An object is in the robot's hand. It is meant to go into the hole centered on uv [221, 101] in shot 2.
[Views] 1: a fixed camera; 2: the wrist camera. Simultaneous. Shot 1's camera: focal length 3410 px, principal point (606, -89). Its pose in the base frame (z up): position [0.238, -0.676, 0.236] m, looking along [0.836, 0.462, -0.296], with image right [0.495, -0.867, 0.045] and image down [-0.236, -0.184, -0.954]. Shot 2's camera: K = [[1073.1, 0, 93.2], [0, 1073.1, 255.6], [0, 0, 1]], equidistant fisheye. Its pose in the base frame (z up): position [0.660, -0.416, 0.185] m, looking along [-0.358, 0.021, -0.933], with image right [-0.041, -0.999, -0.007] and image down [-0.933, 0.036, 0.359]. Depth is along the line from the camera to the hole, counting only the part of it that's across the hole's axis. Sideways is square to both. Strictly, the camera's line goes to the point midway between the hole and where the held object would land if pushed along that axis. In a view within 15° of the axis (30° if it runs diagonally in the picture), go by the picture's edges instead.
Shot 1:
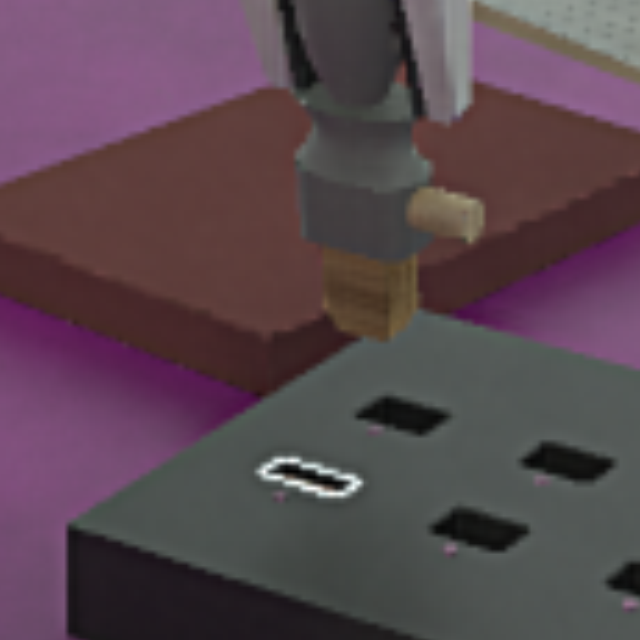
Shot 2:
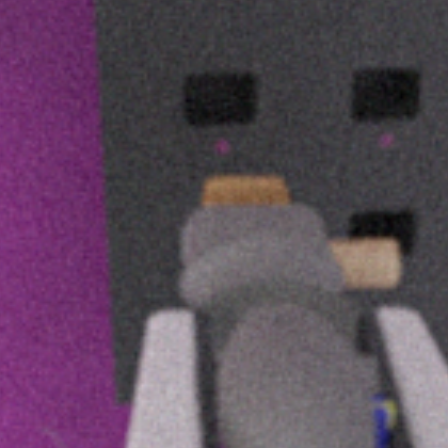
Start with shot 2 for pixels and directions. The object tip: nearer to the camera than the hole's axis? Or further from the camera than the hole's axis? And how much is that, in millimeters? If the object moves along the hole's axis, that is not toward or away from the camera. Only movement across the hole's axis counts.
Further, 10 mm
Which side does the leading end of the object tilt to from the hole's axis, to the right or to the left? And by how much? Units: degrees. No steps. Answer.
Right, 3°
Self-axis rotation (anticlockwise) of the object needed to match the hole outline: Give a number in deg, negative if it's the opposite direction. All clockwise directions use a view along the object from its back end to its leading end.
2
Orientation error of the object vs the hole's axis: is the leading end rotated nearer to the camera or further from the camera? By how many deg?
Nearer, 6°
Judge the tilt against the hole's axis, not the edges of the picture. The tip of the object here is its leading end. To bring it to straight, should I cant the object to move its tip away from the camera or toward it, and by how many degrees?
Tip away from the camera, 6°
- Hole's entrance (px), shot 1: (403, 414)
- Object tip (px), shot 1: (373, 326)
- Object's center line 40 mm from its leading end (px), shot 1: (357, 74)
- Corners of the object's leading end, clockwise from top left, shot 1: (337, 329), (361, 310), (409, 324), (385, 342)
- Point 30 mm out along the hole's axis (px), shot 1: (408, 225)
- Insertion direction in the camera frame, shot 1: [-0.04, 0.95, 0.30]
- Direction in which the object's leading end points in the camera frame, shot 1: [0.03, 0.92, 0.39]
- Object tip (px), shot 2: (240, 195)
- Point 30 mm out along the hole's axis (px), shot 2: (245, 150)
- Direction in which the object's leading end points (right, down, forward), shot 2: [0.01, -0.47, 0.88]
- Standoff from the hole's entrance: 18 mm
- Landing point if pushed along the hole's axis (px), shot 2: (227, 161)
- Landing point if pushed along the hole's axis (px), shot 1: (370, 441)
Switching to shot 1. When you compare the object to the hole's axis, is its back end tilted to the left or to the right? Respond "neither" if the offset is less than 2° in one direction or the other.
Left
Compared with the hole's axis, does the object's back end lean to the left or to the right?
Left
